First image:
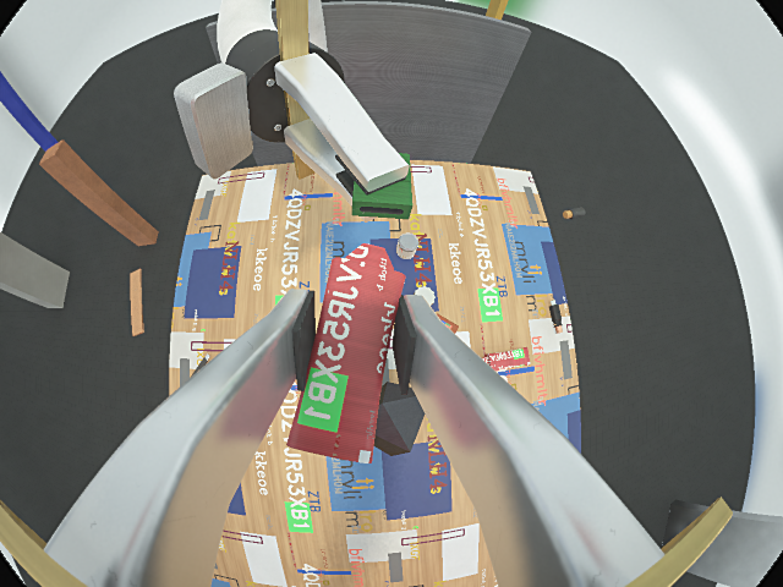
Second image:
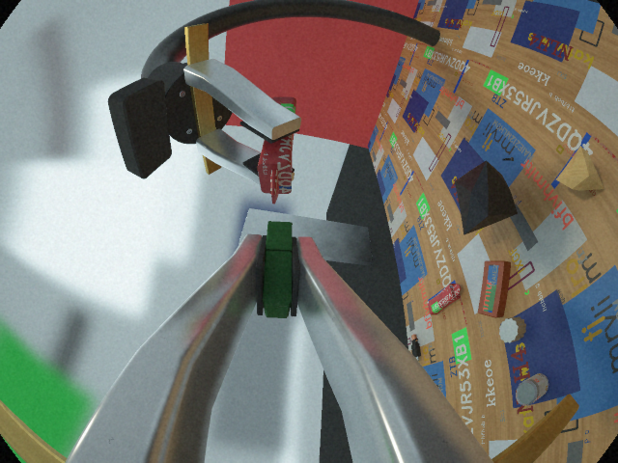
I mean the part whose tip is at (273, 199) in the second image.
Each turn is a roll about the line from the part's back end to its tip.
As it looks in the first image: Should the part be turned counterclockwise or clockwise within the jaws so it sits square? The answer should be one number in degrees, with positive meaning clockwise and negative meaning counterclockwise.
-3.6
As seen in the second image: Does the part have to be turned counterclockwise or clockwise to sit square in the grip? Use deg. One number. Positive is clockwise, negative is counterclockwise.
3.6
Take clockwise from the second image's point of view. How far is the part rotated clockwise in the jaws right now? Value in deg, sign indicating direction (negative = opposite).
-3.6
